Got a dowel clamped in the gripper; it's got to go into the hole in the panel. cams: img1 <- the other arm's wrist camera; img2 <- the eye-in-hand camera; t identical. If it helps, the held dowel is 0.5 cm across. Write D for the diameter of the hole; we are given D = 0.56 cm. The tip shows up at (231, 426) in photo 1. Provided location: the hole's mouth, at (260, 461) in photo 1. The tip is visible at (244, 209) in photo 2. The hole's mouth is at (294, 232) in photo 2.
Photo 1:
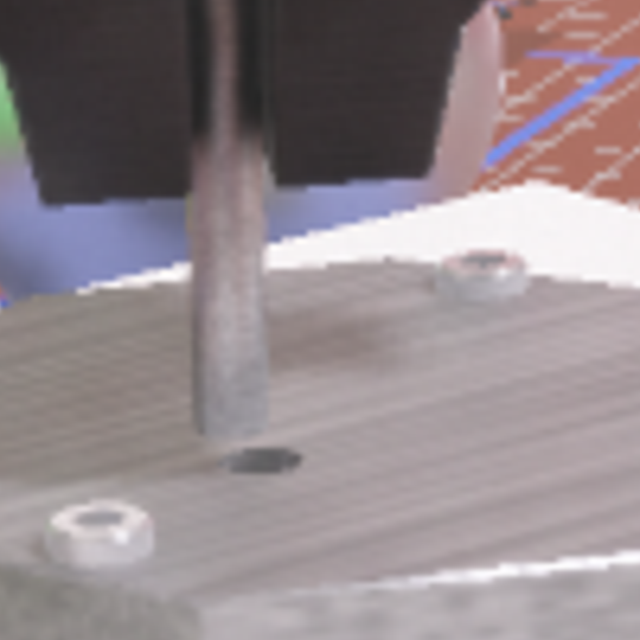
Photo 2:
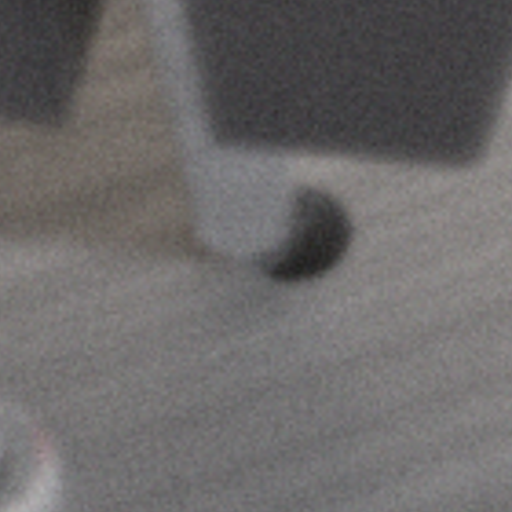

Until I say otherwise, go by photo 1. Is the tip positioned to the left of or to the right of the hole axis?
Left

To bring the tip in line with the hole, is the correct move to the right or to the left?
Right

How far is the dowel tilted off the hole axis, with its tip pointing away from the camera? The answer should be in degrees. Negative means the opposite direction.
2

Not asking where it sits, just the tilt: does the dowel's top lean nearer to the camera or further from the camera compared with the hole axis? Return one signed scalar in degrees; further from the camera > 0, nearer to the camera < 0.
-2

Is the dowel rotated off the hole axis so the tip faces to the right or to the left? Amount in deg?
0 degrees
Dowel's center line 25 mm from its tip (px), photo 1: (220, 62)
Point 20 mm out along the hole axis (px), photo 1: (252, 172)
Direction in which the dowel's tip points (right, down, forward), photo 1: [0.11, 0.90, 0.41]
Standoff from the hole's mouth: 3 mm
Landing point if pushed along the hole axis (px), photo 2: (250, 244)
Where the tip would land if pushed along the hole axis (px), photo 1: (232, 467)

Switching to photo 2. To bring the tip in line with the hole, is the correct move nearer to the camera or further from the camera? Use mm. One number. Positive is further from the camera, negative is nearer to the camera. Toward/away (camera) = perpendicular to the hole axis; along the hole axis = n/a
0

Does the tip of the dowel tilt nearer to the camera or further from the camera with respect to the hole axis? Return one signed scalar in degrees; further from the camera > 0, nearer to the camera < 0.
2
